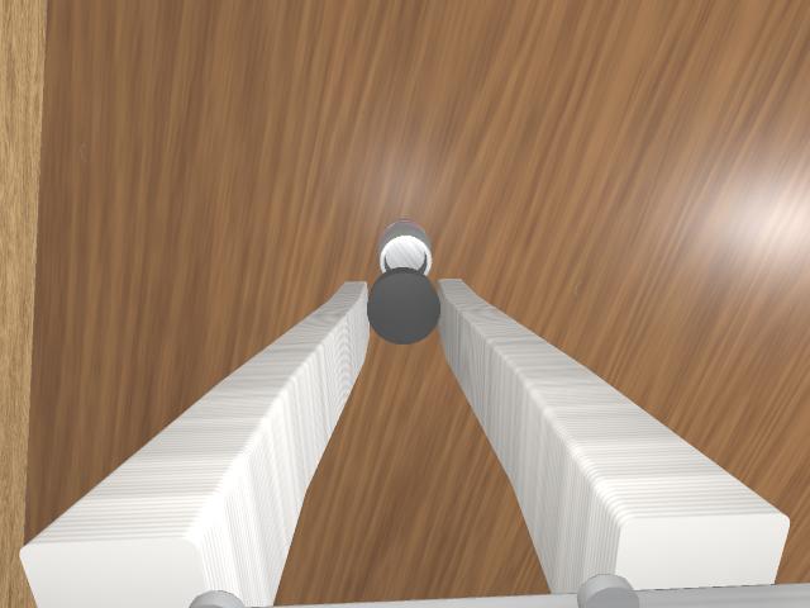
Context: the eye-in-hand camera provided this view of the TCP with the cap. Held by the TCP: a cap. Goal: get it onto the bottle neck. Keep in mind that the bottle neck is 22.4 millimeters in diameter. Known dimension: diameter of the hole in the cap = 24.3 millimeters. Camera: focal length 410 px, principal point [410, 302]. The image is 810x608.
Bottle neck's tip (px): [405, 261]
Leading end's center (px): [402, 300]
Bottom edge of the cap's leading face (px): [403, 332]
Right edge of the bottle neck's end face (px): [431, 261]
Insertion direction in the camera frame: [-0.02, -0.26, 0.96]
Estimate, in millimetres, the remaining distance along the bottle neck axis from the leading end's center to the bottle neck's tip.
Can't tell exactly from nearly end-on: probably 0 to 16 mm. A side view would help.
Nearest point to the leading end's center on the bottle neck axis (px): [405, 263]
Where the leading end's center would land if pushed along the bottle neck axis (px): [402, 296]
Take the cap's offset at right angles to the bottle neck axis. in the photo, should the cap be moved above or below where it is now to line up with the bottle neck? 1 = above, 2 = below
1
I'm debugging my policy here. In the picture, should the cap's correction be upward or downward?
Upward
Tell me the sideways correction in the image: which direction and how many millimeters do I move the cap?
Right, 1.3 mm
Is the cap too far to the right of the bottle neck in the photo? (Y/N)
N
